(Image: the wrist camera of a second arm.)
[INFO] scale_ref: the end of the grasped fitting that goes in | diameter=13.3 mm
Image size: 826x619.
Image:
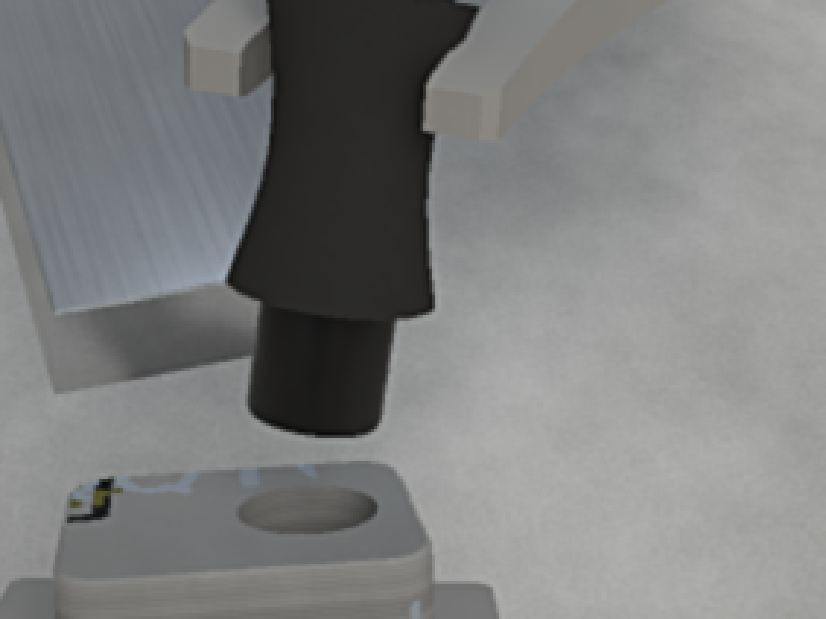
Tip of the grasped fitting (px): (313, 416)
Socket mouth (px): (307, 509)
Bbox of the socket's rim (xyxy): [237, 485, 377, 534]
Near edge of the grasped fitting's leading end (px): (314, 437)
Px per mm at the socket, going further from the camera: 3.5
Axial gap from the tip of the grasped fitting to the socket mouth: 11.3 mm
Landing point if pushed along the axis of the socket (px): (317, 527)
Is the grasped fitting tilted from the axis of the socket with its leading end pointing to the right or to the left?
Left
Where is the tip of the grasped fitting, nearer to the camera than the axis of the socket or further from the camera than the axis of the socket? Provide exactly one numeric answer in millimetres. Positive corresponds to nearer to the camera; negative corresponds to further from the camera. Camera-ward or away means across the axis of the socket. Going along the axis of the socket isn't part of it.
5.3
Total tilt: 9.4°
